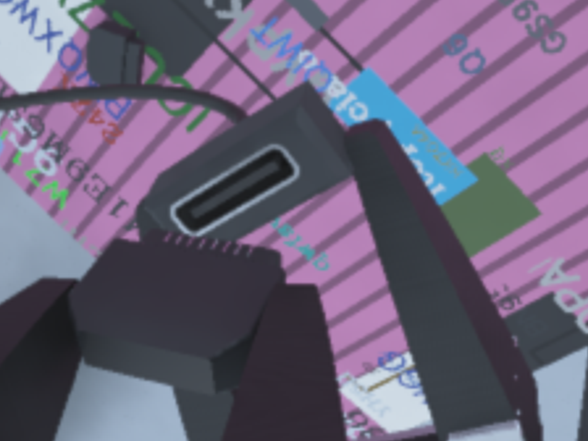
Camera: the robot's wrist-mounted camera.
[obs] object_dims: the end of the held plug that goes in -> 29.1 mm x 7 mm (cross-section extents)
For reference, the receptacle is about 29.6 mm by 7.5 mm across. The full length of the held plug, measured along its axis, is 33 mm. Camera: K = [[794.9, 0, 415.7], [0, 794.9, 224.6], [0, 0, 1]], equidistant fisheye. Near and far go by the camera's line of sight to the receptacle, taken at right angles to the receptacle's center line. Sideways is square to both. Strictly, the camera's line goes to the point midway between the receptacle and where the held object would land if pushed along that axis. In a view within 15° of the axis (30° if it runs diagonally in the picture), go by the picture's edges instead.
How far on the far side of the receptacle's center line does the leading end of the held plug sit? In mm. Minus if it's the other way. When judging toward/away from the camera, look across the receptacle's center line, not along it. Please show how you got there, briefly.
Leading end at [213, 252], receptacle at [232, 192]
Gap along the axis ≈ 15.2 mm
Pushed straight in, it lands at [229, 213]
Its miss has a component of 20.4 px to the far side
Scale that way ≈ 3.95 px/mm
Offset = 20.4 / 3.95 = 5.2 mm
So: 5.2

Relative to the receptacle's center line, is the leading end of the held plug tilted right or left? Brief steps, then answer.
Leading end at [213, 252]
30 mm back along its center line: [151, 350]
If it were straight, that would be at [177, 349]
The difference has a component of 24.0 px left
At about 5.83 px/mm, that's 24.0 / 5.83 = 4.1 mm
Its rear end leans asin(4.1 / 30) = 8° that way, so its leading end points right
So: Right

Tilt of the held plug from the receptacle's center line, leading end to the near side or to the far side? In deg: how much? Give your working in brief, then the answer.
Leading end at [213, 252]
30 mm back along its center line: [151, 350]
If it were straight, that would be at [177, 349]
The difference has a component of 11.3 px to the far side
At about 4.18 px/mm, that's 11.3 / 4.18 = 2.7 mm
Its rear end leans asin(2.7 / 30) = 5° that way, so its leading end points to the near side
So: Near side, 5°

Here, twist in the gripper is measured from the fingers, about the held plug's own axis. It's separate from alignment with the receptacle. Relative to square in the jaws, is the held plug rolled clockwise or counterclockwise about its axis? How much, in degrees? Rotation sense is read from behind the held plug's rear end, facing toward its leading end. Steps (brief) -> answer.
Across its leading end, its midline runs from [149, 240] to [282, 264]
Square in the fingers, that would run from [149, 243] to [282, 260]
So it's rolled about 3° clockwise
So: Clockwise, 3°

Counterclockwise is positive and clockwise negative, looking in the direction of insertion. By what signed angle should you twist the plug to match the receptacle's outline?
+36°

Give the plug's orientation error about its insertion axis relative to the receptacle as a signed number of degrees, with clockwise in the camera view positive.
36°

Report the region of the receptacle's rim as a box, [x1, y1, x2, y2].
[174, 148, 294, 232]

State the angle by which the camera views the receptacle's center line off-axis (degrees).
32°

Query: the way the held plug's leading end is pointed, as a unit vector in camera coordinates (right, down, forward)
[0.17, -0.53, 0.83]
